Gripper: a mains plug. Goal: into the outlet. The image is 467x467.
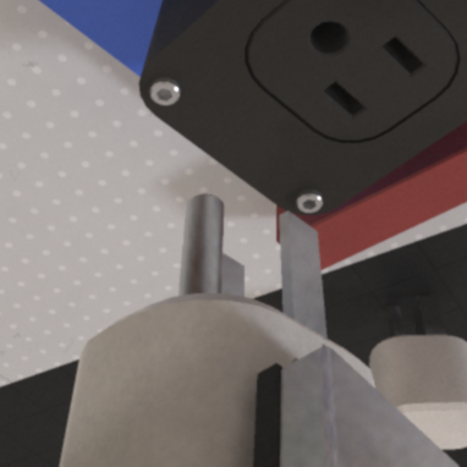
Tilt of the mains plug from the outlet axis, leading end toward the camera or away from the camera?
toward
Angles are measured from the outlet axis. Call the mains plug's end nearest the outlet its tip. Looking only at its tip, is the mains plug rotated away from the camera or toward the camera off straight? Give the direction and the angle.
Toward the camera, 9°
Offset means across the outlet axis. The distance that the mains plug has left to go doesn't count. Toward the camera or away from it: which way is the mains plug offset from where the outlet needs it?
Away
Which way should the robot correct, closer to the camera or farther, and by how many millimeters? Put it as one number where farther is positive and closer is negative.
-5 mm
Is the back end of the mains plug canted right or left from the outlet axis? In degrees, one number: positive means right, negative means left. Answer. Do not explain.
1
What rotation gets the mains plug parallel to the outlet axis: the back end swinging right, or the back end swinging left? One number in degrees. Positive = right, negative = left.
-1
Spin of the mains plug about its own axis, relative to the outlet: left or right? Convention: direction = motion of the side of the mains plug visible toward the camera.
right
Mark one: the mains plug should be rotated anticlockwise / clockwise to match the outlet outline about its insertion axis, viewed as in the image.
anticlockwise
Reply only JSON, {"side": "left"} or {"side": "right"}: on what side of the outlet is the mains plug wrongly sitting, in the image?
{"side": "left"}
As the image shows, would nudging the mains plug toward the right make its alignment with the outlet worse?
No
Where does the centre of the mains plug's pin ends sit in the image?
(236, 222)
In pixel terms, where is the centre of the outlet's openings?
(353, 60)
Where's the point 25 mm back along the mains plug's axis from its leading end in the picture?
(232, 435)
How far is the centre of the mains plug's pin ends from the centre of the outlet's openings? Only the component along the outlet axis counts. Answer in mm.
29 mm
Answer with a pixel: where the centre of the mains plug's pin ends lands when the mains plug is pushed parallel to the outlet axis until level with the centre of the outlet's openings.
(243, 91)
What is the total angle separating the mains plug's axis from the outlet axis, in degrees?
9 degrees
